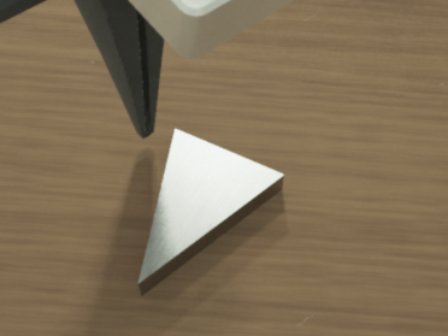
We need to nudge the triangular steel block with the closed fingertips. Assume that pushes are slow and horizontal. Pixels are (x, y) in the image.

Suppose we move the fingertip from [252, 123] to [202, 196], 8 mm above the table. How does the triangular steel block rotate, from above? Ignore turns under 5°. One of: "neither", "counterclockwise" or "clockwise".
neither
